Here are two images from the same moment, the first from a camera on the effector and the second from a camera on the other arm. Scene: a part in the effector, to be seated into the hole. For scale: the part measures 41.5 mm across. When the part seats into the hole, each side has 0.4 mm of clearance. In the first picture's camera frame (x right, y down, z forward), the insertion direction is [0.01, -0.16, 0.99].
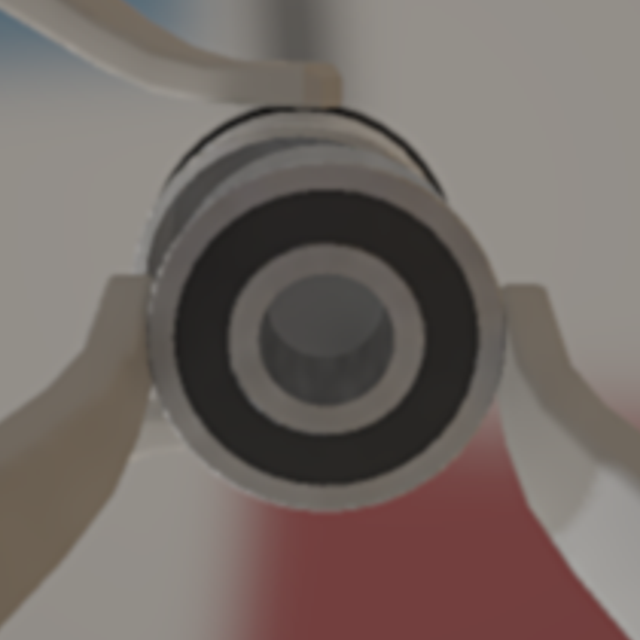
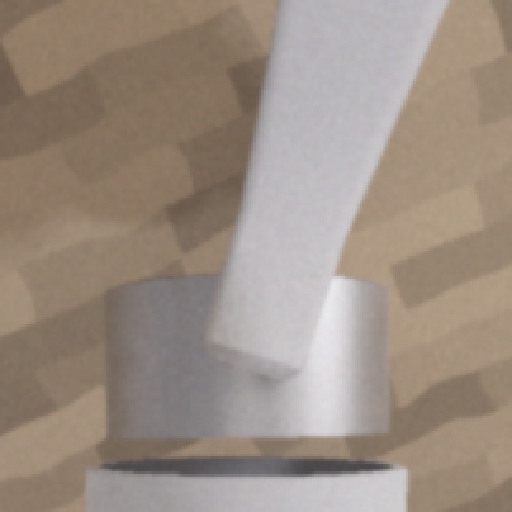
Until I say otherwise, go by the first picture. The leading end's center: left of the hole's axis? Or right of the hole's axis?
Right
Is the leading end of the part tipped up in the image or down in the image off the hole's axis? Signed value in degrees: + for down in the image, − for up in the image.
1
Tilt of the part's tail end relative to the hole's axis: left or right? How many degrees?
Right, 1 deg
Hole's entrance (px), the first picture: [298, 289]
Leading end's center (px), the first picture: [325, 299]
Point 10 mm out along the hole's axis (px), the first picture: [295, 307]
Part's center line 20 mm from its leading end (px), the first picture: [326, 339]
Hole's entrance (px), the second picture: [246, 465]
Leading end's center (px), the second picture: [247, 434]
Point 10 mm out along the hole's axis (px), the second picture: [246, 395]
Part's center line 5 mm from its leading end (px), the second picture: [247, 400]
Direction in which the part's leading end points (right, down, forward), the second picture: [0.01, 1.00, 0.07]
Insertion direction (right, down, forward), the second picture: [0.00, 1.00, 0.09]
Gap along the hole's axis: 4.3 mm
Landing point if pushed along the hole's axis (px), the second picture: [247, 463]
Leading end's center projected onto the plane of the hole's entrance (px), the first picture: [325, 292]
